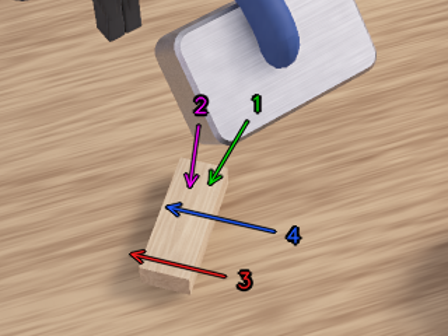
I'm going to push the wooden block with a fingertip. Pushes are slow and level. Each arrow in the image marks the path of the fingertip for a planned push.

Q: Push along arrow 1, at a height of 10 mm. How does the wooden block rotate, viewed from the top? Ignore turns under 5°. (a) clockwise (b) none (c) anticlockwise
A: b

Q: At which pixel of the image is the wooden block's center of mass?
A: [185, 224]

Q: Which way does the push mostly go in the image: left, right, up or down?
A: down

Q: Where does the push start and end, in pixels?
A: From [247, 121] to [210, 183]
